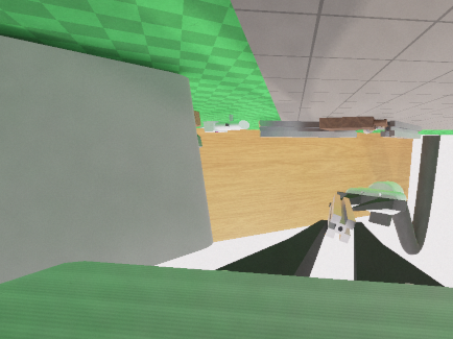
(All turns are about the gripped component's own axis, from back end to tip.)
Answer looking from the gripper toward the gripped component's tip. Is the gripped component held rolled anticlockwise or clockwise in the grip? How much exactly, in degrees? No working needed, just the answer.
18.2° clockwise
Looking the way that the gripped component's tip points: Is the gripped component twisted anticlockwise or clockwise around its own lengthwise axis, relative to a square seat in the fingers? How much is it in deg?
18.2° clockwise
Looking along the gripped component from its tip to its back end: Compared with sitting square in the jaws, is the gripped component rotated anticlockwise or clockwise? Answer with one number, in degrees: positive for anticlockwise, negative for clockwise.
18.2
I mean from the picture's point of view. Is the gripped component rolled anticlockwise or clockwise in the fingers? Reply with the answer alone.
clockwise
